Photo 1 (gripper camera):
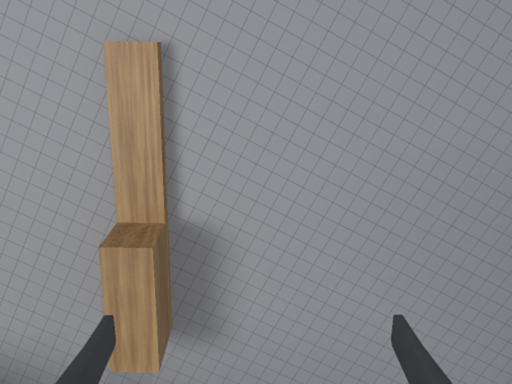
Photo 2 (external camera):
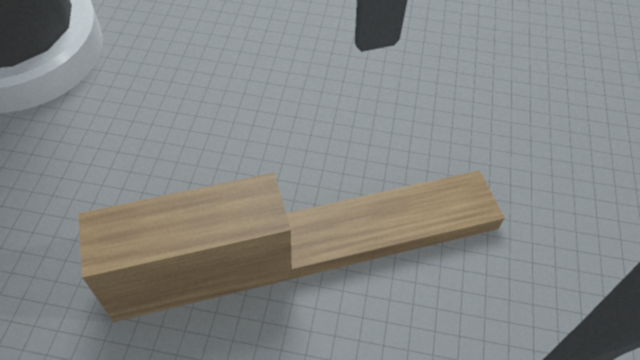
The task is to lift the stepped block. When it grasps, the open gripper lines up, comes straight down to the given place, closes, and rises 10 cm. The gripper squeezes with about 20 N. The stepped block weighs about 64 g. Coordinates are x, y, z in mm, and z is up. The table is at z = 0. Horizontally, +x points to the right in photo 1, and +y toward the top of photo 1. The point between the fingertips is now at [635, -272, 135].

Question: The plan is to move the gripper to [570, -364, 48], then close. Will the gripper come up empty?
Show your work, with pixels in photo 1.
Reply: Open fingertips: [56, 379] and [204, 379]
Their height above the table: 48 mm
Way in: clear.
Between the pads: nothing. They close 6 mm short of it.
Answer: Yes.

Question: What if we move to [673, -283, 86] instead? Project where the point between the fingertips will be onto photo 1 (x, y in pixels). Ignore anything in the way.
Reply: [350, 277]

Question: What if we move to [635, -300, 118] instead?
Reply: [253, 371]
